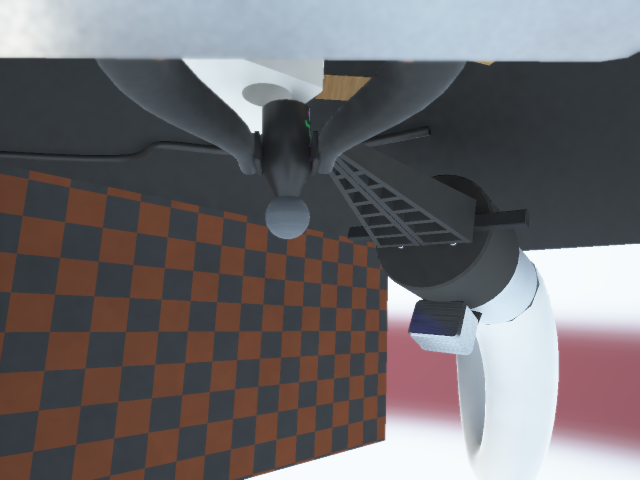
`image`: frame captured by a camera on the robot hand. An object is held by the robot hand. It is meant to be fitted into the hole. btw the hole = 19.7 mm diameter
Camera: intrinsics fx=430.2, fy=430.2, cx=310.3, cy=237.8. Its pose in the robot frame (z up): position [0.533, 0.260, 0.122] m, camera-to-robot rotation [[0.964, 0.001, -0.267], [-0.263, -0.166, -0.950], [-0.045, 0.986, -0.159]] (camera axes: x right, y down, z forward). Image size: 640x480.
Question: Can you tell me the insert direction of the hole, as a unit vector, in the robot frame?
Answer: [0.00, 0.00, -1.00]

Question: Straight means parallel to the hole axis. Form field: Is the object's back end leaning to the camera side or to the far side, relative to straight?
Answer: The back end leans 2° to the far side.

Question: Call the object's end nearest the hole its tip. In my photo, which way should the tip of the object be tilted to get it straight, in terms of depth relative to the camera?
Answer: Away from the camera

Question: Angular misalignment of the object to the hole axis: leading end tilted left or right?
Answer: left

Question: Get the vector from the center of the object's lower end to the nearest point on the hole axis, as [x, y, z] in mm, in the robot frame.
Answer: [-7.1, 2.6, 0.0]

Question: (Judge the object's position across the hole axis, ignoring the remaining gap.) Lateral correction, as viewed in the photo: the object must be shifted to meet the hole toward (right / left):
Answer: Left

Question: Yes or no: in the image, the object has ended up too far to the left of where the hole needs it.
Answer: No

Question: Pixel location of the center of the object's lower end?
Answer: (285, 109)

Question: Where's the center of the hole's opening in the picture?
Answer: (267, 96)

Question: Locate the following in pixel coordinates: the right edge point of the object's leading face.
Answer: (308, 109)

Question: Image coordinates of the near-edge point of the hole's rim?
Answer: (267, 83)

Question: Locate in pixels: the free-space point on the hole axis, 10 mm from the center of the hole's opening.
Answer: (265, 120)

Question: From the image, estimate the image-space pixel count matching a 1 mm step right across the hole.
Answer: 2.6

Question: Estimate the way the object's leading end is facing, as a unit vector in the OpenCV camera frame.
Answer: [-0.02, -0.99, 0.12]

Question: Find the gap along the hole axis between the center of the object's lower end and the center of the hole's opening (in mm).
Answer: 5 mm

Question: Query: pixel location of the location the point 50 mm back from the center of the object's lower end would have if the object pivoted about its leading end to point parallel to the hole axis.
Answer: (278, 235)
